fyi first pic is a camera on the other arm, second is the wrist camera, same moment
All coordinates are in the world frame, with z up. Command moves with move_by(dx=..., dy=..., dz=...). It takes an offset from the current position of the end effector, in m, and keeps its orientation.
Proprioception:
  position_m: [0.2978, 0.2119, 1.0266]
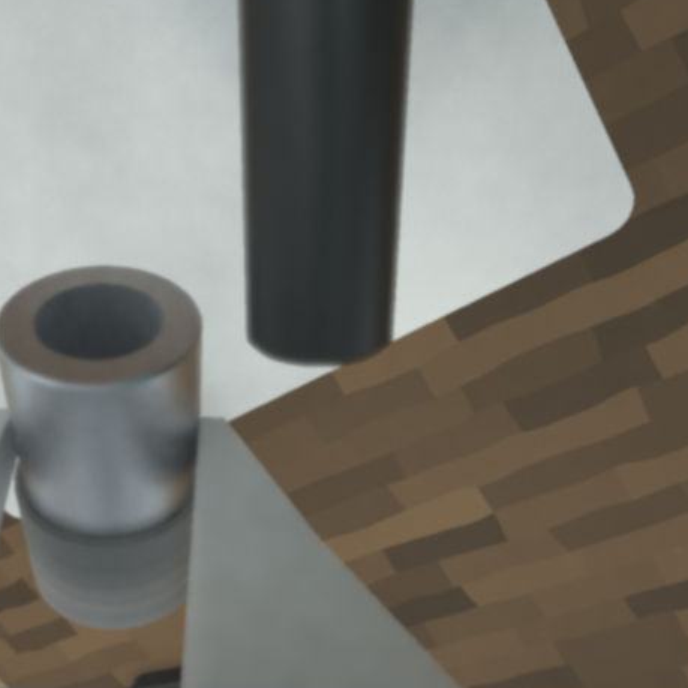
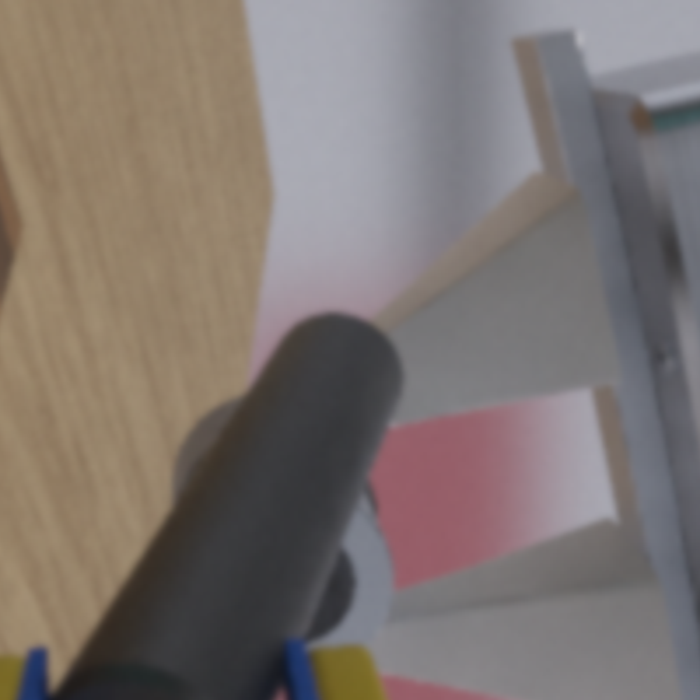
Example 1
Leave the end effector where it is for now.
move_by(dx=0.0000, dy=0.0000, dz=0.0000)
